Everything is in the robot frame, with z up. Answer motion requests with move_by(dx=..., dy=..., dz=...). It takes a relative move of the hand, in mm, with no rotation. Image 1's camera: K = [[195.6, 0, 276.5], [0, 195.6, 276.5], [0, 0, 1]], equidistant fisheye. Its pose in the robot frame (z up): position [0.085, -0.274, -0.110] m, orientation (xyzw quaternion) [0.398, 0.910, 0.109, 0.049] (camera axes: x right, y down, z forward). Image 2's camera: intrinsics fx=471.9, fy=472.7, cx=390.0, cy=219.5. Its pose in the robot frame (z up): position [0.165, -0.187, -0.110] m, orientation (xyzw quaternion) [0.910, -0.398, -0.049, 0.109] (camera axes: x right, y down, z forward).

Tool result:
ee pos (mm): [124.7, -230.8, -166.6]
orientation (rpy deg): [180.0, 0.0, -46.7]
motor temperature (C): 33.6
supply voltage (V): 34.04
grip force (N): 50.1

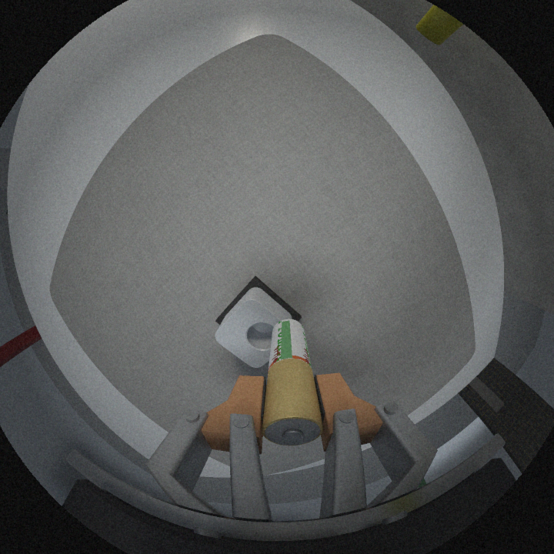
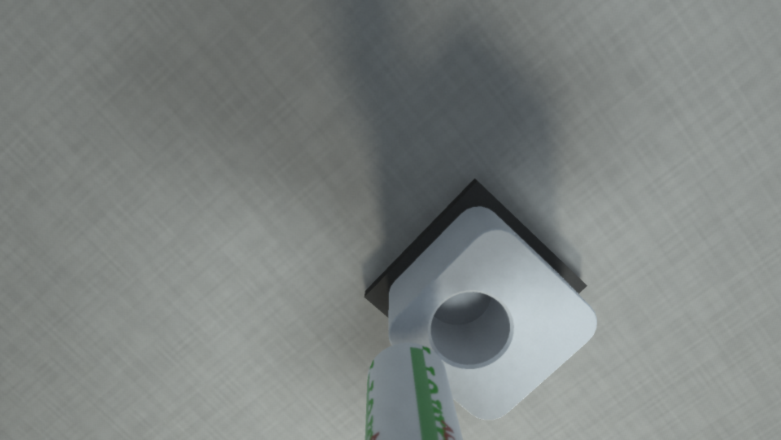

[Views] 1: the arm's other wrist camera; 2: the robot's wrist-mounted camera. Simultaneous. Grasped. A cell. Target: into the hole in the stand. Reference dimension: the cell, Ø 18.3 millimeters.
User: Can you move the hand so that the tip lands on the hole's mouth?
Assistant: move_by(dx=16.4, dy=-6.4, dz=-8.1)
